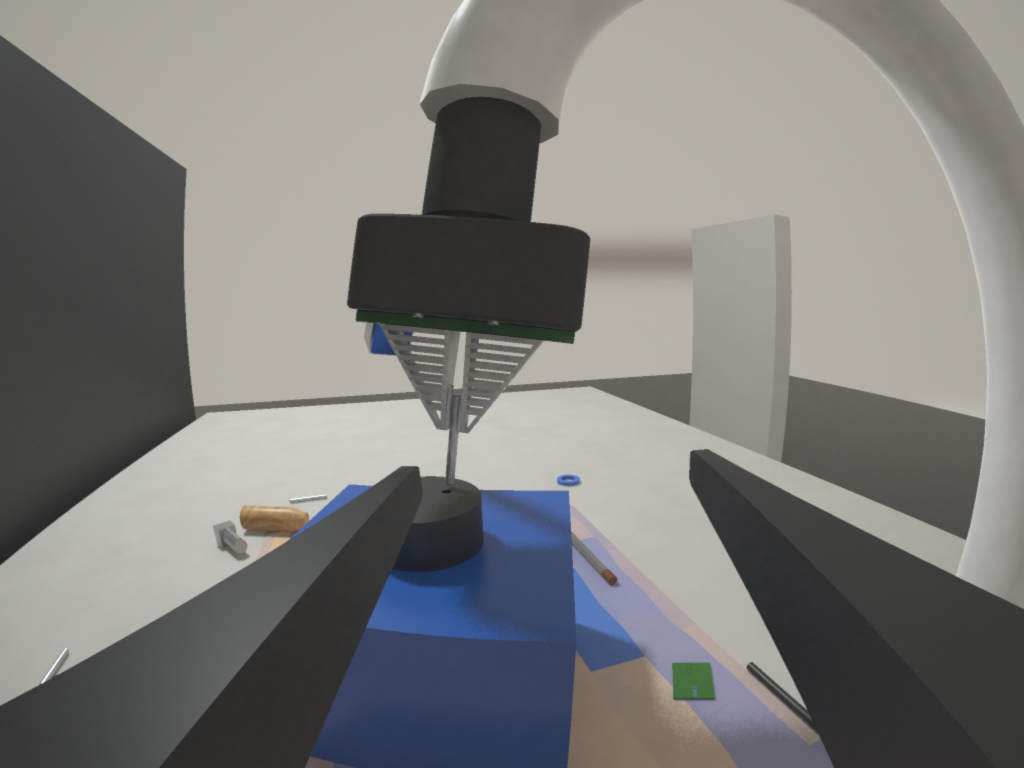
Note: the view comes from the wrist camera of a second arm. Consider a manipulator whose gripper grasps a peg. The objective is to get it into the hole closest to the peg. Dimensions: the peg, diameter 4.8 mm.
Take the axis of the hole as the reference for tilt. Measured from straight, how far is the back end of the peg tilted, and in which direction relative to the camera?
3.0°, away from the camera
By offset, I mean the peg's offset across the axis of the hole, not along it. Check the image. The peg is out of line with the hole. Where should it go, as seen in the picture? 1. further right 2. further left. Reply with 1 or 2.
2
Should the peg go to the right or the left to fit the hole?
It should go to the left.
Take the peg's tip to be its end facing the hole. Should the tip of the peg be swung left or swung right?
It should be swung right.
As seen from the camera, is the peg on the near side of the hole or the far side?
far
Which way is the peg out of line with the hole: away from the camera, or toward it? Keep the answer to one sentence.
It is out of line away from the camera.
